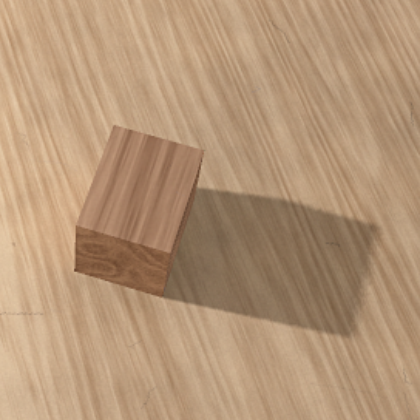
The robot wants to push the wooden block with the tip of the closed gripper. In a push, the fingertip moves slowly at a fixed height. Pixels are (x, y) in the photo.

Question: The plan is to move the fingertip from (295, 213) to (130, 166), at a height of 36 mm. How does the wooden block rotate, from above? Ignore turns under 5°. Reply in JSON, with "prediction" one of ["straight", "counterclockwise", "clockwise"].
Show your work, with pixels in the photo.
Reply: In the photo, it goes mostly left.
The center of mass is at (138, 212). Projected to the push's height, it's at (140, 195).
The push's line passes above the center of mass.
Pushing left, above the center of mass, turns it counterclockwise.
Answer: {"prediction": "counterclockwise"}
